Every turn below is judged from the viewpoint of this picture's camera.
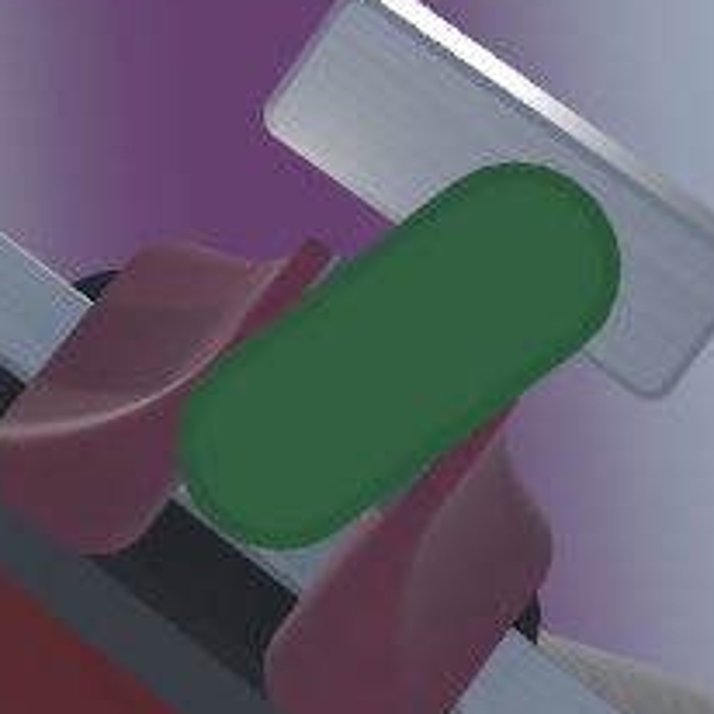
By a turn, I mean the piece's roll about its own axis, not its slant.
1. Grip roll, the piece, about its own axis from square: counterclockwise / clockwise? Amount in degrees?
Clockwise, 15.6°
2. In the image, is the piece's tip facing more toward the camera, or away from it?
Toward
